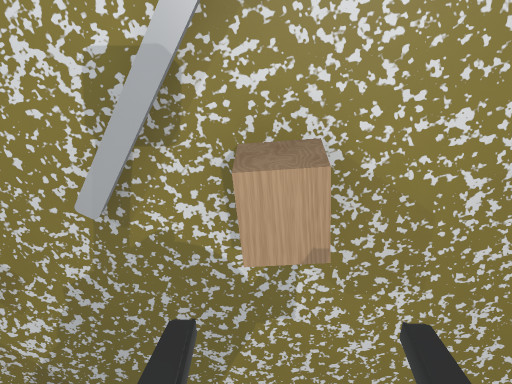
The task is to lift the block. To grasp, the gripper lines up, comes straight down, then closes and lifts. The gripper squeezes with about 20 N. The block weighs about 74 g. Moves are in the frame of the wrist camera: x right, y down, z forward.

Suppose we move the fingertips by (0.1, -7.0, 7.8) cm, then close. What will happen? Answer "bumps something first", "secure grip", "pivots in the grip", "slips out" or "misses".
misses

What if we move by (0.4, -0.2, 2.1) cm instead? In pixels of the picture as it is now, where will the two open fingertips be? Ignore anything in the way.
(216, 300) and (390, 302)

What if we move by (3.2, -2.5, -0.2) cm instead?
(296, 250) and (505, 253)

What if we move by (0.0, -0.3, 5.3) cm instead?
(214, 279) and (357, 281)
